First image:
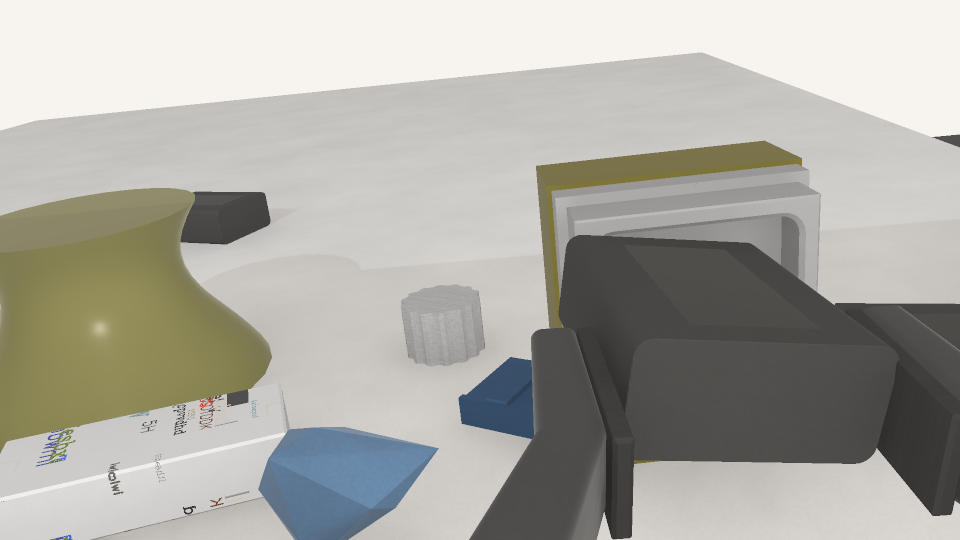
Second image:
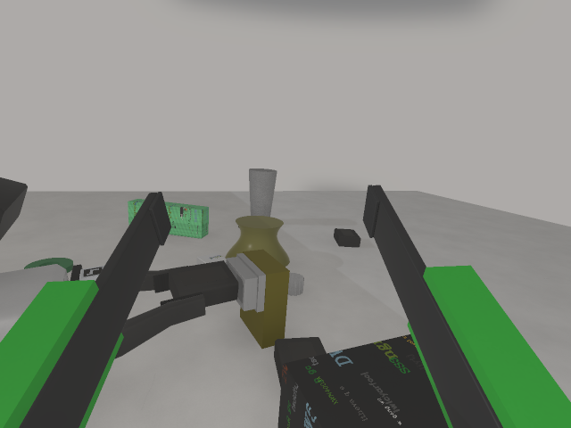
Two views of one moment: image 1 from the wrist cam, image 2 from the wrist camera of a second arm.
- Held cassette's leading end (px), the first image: (658,284)
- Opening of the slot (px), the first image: (699,277)
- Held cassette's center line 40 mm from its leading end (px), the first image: (747,390)
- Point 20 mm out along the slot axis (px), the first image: (736,319)
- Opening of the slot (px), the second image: (234,283)
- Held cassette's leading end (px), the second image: (229,279)
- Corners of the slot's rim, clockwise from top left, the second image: (227,263), (243,281), (242,304), (226,284)
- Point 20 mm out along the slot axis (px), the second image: (209,287)
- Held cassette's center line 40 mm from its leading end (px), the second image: (179,289)
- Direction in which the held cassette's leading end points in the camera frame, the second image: [0.85, -0.08, 0.52]
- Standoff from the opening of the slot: 1 mm
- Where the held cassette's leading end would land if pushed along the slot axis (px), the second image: (231,279)
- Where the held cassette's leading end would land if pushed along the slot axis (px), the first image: (656,282)

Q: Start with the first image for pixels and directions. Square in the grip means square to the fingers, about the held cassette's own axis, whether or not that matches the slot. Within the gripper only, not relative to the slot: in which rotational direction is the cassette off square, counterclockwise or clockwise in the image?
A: Clockwise

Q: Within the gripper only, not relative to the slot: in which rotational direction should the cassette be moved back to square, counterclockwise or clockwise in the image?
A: Counterclockwise

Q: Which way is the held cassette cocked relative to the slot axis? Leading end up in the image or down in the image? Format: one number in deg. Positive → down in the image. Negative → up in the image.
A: 0

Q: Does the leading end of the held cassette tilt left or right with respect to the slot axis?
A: Left

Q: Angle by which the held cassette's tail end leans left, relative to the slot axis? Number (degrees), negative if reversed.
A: -3

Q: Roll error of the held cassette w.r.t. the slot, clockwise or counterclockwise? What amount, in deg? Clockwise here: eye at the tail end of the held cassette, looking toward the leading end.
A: Clockwise, 10°

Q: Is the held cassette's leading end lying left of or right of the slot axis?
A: Left

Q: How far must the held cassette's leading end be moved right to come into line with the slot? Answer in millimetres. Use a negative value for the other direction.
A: 8

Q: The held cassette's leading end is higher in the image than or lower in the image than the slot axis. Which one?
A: Lower

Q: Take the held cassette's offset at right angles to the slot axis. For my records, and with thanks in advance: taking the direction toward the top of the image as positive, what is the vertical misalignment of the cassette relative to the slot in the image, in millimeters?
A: -1 mm
